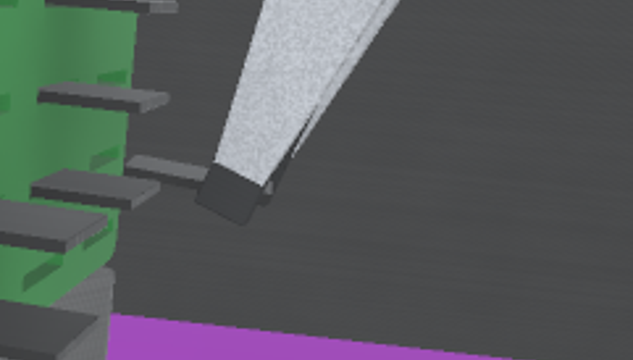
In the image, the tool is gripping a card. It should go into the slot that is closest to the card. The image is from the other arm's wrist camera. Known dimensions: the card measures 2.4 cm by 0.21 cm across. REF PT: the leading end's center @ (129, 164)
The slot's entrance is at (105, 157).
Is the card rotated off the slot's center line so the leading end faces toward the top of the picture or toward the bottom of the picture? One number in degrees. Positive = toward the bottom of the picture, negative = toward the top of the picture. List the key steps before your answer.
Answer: Leading end at (129, 164)
30 mm back along its center line: (262, 190)
If it were straight, that would be at (262, 181)
The difference has a component of 8.5 px toward the bottom of the picture
At about 4.58 px/mm, that's 8.5 / 4.58 = 1.9 mm
Its rear end leans asin(1.9 / 30) = 4° that way, so its leading end points toward the top of the picture
=> -4

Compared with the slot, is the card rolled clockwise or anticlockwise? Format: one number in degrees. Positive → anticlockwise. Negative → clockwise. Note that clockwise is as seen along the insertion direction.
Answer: -2

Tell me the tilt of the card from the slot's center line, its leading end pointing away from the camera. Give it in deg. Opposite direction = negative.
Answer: -8

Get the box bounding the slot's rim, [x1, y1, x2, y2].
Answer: [89, 144, 120, 172]

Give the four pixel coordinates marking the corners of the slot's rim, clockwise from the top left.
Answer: (90, 157), (120, 144), (119, 158), (89, 172)

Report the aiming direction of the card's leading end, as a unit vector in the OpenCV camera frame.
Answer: [-0.98, -0.19, 0.10]

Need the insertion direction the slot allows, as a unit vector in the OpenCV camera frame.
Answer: [-0.96, -0.13, 0.25]

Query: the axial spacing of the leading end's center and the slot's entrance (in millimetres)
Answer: 6.4

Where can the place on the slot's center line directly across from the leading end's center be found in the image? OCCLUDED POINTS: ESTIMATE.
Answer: (132, 161)

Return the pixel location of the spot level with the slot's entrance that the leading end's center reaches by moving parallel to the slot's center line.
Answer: (101, 160)
